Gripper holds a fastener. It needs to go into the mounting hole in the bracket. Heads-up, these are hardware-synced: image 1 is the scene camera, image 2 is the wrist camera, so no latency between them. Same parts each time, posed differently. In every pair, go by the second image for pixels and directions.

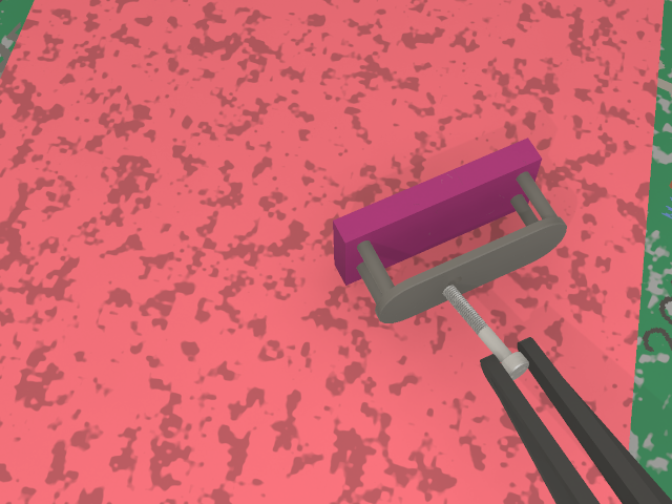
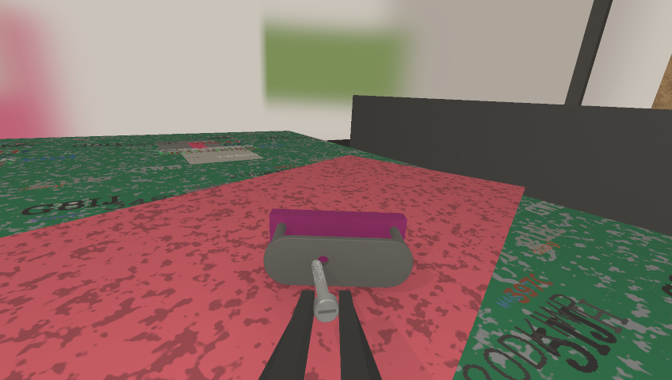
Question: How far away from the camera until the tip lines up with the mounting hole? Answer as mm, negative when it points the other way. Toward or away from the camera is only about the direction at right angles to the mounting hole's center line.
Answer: -1.3
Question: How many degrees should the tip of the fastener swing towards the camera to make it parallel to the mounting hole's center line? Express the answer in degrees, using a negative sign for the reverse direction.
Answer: 7
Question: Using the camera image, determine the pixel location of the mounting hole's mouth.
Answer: [323, 261]
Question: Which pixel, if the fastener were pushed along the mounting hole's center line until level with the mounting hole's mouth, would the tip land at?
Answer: [316, 263]
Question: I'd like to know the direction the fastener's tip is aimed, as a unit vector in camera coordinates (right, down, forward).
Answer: [-0.16, -0.21, 0.96]

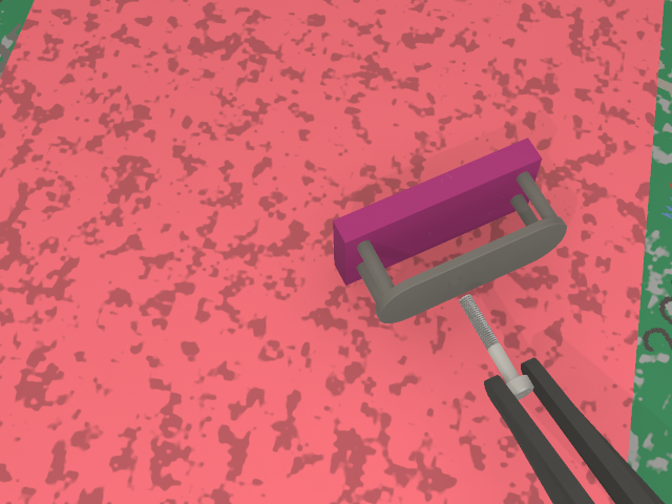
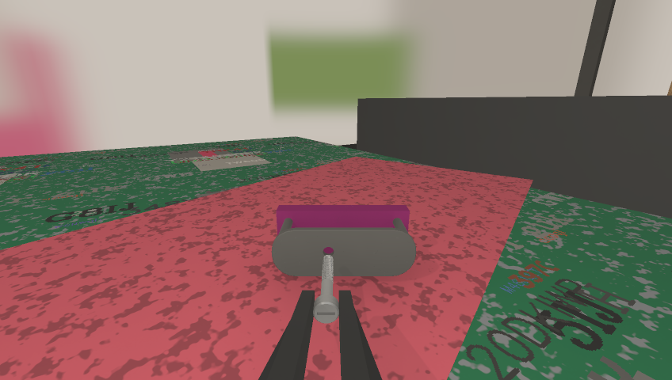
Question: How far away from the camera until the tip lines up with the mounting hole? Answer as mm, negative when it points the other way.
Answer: 0.0
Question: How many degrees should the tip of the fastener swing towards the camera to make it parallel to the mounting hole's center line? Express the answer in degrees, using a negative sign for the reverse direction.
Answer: 0
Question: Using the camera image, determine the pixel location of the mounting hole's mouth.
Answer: [328, 251]
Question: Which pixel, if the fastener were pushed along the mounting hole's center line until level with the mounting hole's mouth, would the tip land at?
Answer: [328, 251]
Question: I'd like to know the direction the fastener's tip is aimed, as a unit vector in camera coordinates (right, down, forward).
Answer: [0.00, -0.30, 0.95]

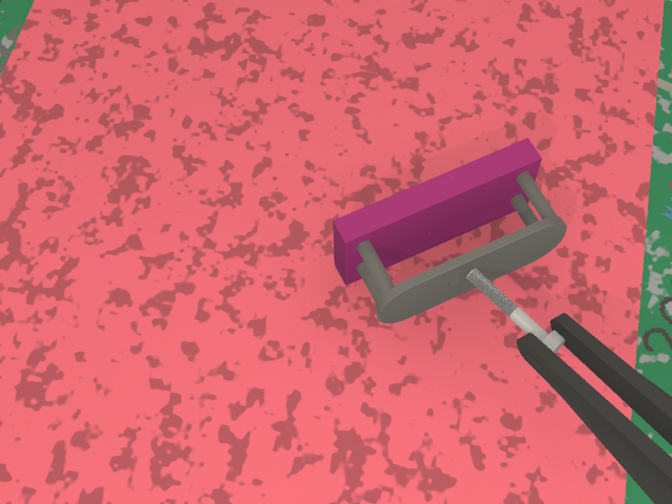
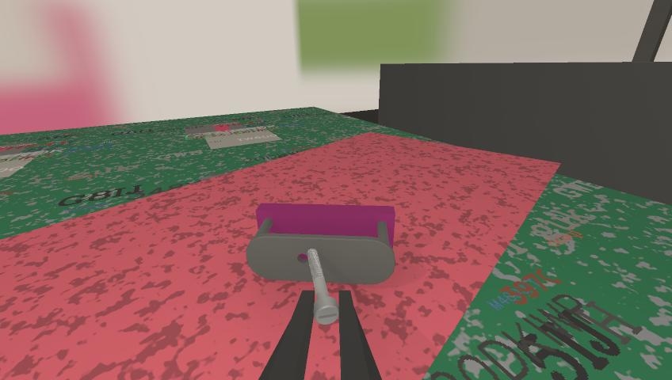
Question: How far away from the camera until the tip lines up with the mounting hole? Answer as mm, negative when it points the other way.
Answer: 5.9
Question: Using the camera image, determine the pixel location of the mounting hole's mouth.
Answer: [302, 258]
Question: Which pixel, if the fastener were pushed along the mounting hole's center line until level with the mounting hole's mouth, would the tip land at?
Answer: [312, 250]
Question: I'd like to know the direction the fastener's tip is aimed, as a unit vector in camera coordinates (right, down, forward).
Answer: [-0.21, -0.42, 0.88]

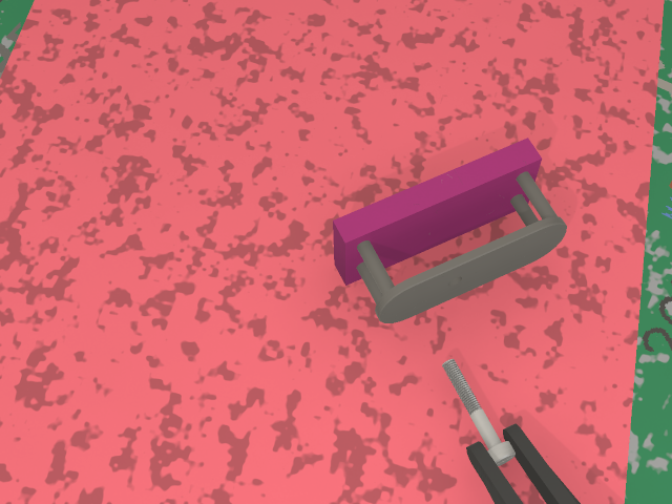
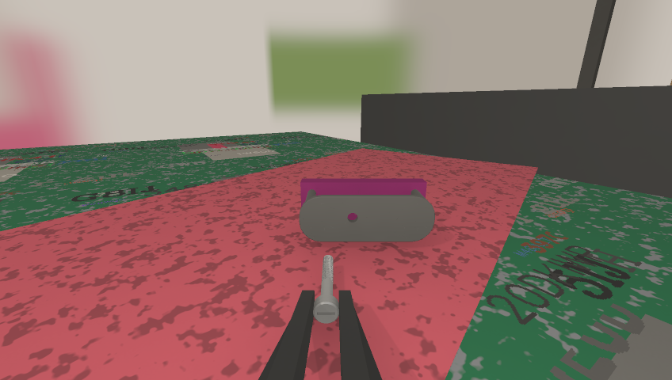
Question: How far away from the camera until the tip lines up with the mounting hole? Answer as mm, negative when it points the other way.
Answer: -12.4
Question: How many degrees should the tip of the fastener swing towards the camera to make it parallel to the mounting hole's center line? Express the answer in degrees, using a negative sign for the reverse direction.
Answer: 0
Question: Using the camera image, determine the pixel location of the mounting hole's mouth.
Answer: [352, 217]
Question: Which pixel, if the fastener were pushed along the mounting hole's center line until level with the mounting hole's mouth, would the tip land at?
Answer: [328, 239]
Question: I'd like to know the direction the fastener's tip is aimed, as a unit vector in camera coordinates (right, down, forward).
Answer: [0.00, -0.30, 0.95]
